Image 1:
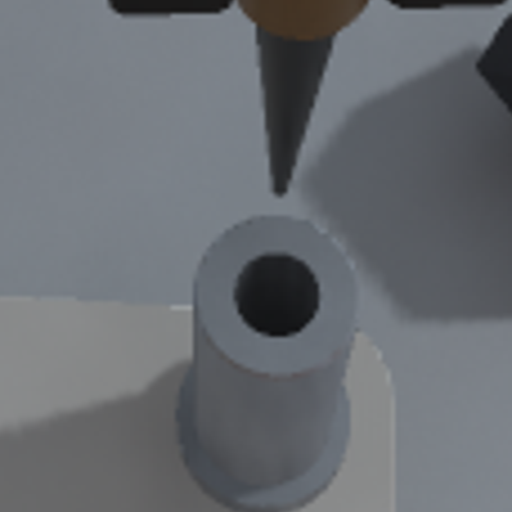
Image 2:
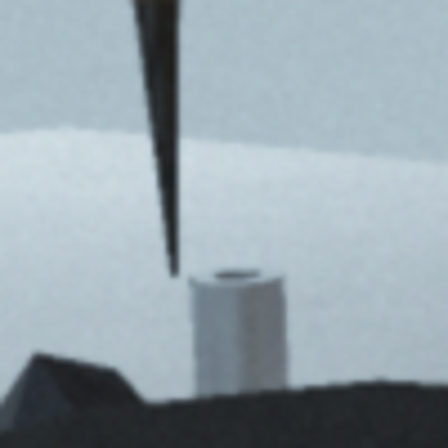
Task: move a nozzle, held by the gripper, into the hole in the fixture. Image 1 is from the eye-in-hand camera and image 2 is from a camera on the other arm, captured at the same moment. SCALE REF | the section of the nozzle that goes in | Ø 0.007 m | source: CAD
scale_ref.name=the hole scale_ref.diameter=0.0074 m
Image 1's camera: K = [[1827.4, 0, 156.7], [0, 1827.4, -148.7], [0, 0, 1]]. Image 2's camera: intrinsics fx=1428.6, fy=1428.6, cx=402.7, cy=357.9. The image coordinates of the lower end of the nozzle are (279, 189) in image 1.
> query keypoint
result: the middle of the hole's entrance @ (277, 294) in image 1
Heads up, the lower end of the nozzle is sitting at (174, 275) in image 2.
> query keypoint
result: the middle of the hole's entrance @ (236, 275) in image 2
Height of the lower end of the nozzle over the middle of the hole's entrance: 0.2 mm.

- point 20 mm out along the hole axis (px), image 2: (229, 143)
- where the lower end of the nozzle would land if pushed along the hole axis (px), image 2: (174, 276)
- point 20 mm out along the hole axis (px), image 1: (286, 215)
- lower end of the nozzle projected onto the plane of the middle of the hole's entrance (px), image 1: (279, 189)
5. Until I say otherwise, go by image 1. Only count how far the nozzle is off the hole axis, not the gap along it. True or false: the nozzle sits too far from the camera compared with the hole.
True
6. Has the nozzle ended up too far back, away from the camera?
Yes
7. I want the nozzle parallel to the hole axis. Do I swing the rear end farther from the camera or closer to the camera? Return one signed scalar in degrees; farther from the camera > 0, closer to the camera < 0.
0
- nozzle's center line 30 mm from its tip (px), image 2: (161, 76)
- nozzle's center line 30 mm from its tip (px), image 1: (293, 47)
